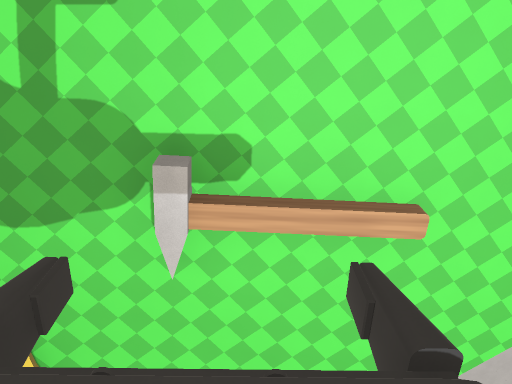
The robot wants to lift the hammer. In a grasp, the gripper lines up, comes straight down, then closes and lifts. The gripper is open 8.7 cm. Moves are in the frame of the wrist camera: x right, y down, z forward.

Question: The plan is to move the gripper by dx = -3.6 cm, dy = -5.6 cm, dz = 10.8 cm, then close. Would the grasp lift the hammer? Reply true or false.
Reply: false
